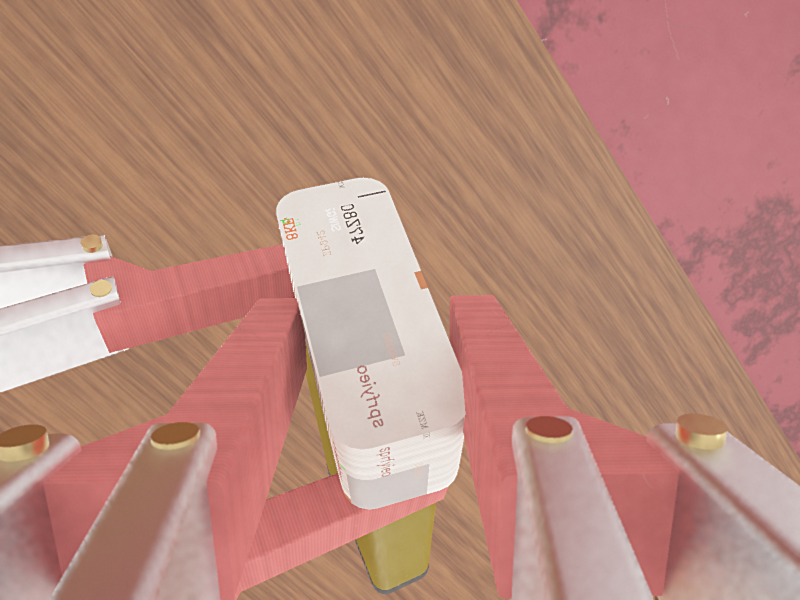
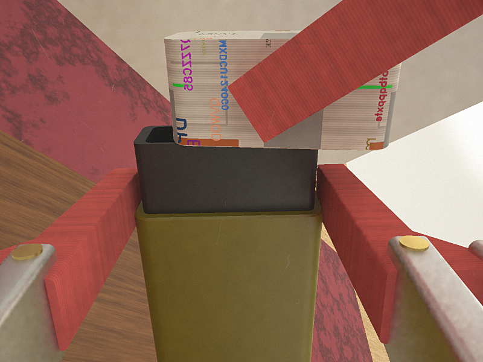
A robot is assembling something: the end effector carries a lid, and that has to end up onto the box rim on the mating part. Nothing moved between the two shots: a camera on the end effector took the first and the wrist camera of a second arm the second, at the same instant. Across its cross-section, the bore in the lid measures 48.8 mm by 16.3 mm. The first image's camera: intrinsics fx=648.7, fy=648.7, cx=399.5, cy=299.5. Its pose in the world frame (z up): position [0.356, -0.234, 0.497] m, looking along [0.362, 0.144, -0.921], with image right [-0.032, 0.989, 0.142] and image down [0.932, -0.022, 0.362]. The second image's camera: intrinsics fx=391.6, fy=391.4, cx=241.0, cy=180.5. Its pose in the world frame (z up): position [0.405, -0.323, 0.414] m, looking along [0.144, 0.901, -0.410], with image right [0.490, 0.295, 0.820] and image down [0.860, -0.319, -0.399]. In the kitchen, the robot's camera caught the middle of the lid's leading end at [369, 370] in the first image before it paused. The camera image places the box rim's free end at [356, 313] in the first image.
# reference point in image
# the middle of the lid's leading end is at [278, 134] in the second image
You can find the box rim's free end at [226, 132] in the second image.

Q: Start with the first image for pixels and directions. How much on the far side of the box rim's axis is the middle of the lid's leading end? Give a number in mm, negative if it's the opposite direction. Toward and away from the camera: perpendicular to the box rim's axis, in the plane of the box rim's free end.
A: -14.0
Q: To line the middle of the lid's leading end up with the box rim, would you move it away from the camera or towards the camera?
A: away
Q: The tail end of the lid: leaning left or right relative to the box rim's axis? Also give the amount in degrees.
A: 0.0°
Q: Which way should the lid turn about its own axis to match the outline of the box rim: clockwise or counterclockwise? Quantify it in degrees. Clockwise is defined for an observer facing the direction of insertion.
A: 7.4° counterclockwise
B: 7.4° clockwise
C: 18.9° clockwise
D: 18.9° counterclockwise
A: A
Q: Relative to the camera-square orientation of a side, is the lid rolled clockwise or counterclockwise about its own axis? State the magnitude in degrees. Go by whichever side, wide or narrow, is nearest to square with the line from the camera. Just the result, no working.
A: 10.8° counterclockwise
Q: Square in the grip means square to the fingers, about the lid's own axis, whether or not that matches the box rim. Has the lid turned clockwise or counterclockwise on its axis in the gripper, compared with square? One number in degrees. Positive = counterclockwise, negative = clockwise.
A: 15.4
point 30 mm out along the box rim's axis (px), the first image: [346, 211]
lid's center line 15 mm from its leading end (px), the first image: [365, 326]
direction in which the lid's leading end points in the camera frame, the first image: [0.00, 0.60, 0.80]
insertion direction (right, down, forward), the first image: [0.00, 0.60, 0.80]
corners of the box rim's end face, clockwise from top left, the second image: [144, 125], [310, 122], [320, 140], [131, 144]
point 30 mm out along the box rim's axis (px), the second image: [222, 12]
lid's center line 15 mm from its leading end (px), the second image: [280, 76]
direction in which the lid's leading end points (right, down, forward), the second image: [0.02, 0.90, 0.43]
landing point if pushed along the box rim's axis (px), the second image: [278, 135]
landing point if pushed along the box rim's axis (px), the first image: [369, 370]
